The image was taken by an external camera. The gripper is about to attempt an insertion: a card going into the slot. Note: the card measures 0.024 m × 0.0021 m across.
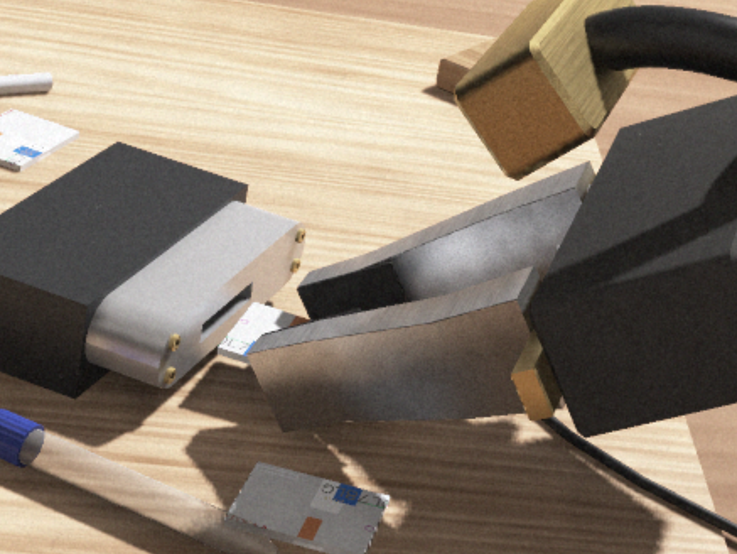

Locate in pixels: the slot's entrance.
(227, 311)

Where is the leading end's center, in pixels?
(235, 327)

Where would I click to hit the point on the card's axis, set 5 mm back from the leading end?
(254, 333)

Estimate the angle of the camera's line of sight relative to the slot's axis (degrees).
70°

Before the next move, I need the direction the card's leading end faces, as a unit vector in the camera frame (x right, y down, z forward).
[-0.95, -0.28, 0.11]

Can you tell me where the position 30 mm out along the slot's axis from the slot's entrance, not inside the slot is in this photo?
(336, 349)

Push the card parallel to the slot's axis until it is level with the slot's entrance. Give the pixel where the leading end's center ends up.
(222, 322)

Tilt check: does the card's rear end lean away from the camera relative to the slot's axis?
yes

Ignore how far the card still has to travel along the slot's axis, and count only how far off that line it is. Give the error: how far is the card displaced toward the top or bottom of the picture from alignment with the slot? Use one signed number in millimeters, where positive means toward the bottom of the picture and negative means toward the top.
+3 mm

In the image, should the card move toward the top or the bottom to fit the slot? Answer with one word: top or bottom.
top
